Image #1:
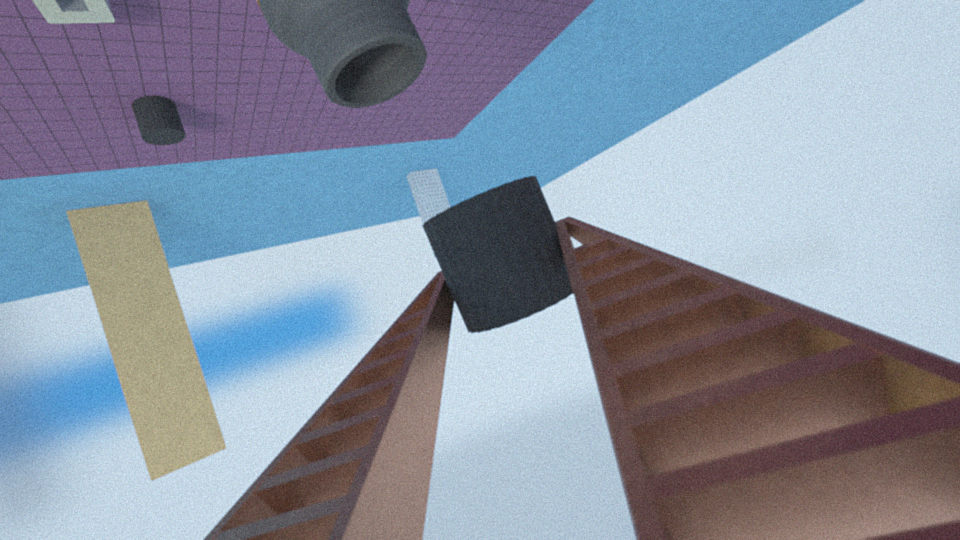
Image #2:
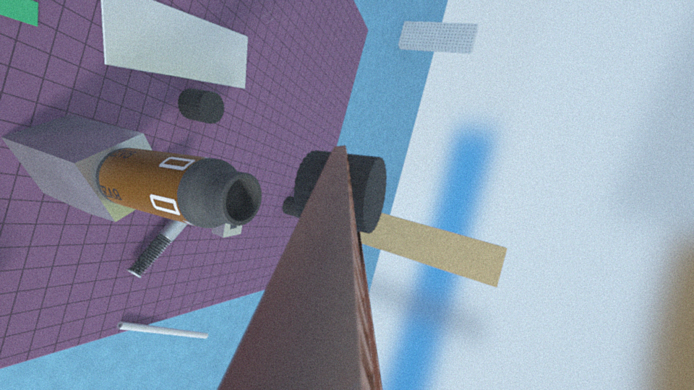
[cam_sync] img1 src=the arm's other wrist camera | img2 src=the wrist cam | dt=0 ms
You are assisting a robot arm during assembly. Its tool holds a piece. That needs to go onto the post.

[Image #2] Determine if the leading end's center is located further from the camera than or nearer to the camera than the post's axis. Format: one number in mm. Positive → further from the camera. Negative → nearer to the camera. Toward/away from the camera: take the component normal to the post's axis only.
2
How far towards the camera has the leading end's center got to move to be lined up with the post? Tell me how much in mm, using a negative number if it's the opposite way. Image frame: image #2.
2
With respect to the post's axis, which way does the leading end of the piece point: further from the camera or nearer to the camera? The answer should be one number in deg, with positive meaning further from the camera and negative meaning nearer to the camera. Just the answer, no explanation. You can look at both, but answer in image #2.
-5.8
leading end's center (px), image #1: (478, 202)
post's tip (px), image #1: (378, 75)
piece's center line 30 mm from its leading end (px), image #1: (523, 306)
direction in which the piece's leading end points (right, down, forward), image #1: [-0.39, -0.92, -0.04]
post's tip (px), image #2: (243, 199)
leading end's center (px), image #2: (312, 185)
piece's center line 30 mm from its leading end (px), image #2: (375, 195)
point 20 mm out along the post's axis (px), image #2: (274, 205)
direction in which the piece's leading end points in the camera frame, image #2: [-0.92, -0.15, 0.35]
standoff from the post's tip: 38 mm
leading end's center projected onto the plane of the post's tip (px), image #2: (250, 176)
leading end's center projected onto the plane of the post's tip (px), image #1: (416, 76)
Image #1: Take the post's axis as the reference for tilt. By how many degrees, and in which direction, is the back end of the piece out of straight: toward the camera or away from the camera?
4.9°, away from the camera
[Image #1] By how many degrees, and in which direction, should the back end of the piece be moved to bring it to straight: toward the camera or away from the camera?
4.9°, toward the camera
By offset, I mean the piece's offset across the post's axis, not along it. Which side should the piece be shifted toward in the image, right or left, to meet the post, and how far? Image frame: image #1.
Left, 9 mm
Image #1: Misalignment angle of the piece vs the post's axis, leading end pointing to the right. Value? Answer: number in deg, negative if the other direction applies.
3.2
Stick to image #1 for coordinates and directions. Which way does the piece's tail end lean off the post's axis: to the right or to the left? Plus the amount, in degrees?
left, 3.2°
